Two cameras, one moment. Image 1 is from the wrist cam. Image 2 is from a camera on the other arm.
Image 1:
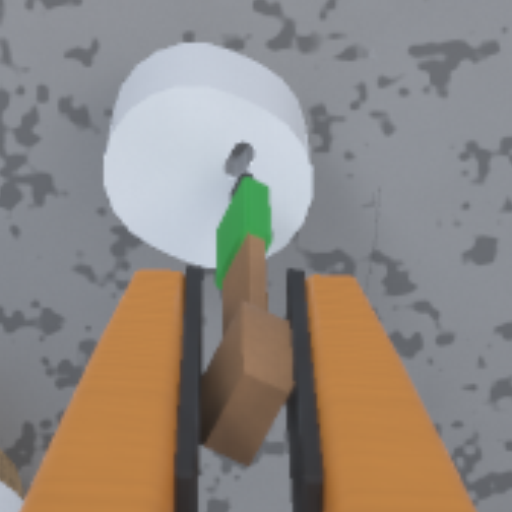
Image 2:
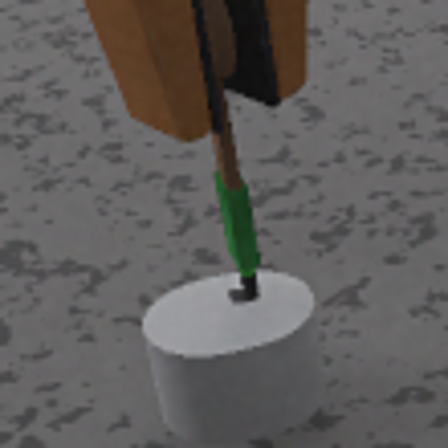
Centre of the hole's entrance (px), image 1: (239, 160)
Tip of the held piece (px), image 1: (242, 187)
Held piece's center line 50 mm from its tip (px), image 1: (245, 397)
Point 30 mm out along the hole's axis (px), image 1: (242, 266)
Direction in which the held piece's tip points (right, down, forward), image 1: [0.07, -0.23, 0.97]
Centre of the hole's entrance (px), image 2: (238, 295)
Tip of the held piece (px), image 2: (251, 294)
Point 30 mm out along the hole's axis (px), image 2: (208, 131)
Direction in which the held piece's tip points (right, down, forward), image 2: [0.07, 0.80, 0.60]
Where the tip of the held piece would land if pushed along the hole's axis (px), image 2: (252, 301)
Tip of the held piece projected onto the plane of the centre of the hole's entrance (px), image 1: (242, 182)
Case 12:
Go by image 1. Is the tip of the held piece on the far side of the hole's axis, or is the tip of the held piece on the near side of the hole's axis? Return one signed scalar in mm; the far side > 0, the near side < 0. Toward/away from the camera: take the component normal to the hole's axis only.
3.2
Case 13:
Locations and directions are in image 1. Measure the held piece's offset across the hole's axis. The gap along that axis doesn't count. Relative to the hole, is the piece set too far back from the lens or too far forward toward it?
Too far back from the lens, 3.2 mm.
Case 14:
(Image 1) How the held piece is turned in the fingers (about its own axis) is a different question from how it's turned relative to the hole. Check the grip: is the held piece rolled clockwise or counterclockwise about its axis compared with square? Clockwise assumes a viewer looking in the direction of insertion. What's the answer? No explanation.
Clockwise
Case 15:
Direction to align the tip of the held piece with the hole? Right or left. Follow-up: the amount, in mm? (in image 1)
Left, 0.3 mm
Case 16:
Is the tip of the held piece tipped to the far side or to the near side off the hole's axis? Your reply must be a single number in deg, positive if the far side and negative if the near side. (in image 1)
0
